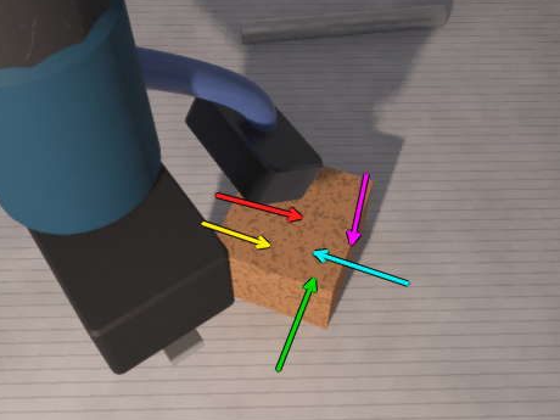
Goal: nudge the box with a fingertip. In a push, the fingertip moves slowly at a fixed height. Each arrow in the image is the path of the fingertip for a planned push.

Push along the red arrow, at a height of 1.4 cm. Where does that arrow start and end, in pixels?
From (217, 195) to (299, 217)

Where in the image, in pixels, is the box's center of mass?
(293, 236)

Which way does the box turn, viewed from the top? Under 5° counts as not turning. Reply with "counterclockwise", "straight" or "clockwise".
clockwise
